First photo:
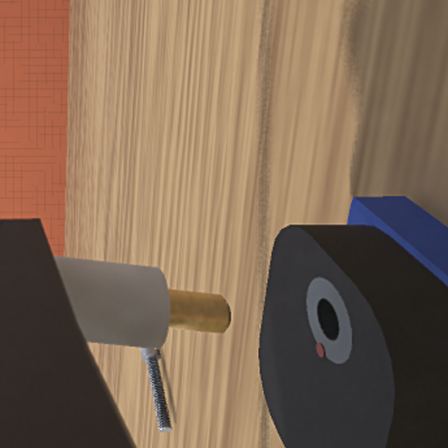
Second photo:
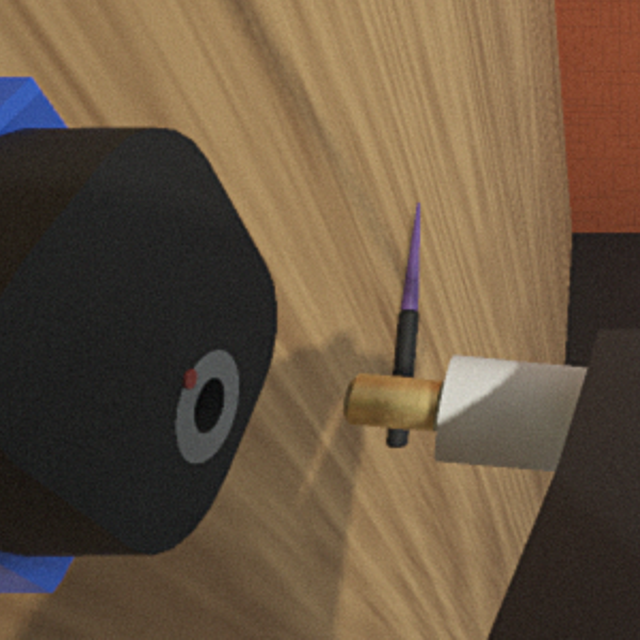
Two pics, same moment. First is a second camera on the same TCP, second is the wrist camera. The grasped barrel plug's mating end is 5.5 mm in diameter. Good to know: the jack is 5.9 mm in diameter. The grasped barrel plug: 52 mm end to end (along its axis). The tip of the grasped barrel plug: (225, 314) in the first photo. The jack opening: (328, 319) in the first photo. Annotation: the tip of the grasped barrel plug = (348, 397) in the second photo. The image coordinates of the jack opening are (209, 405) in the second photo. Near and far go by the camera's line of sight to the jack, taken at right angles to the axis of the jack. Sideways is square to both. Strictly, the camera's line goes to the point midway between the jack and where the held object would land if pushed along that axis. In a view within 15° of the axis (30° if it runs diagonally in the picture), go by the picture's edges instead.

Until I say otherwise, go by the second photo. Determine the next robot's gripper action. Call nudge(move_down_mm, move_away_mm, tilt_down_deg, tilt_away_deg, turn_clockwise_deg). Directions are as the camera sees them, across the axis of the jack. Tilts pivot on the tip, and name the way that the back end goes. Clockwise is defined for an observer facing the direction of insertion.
nudge(0.7, -0.6, -5, -7, 0)
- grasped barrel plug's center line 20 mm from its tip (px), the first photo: (98, 300)
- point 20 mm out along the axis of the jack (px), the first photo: (197, 319)
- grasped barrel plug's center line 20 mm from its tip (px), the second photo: (523, 414)
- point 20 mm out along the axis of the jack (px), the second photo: (386, 403)
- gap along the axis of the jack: 15.4 mm
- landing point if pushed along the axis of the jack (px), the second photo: (213, 398)
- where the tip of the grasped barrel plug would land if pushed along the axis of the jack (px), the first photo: (325, 313)
